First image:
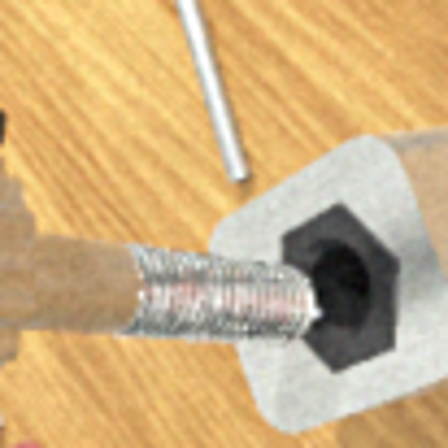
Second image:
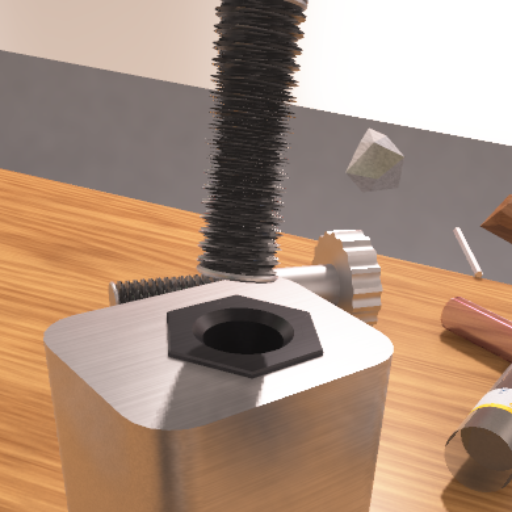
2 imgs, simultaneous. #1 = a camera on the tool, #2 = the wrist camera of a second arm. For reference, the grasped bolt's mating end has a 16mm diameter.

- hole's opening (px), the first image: (333, 289)
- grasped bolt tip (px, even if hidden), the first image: (282, 305)
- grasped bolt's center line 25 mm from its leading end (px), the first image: (195, 296)
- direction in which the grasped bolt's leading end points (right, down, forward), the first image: [0.72, 0.07, 0.69]
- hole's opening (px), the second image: (243, 329)
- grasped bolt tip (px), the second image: (237, 275)
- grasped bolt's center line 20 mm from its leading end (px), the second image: (247, 164)
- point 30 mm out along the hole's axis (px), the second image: (247, 177)
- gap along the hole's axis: 12.1 mm
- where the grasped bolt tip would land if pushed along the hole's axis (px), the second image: (236, 333)
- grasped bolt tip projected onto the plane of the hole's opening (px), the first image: (327, 295)
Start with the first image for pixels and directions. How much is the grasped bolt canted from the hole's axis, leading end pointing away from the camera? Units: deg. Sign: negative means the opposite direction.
10.5
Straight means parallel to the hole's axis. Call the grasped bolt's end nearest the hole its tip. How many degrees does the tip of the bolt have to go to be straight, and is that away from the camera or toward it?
10.5°, toward the camera
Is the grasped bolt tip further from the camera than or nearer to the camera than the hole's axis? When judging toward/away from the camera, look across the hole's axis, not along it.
further
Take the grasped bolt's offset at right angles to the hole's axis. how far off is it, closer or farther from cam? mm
farther, 2.0 mm
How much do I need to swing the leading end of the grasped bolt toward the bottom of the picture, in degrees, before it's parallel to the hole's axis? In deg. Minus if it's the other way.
-11.5
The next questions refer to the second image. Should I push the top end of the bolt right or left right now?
Left
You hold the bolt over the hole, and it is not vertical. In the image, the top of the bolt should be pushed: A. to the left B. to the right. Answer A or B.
A
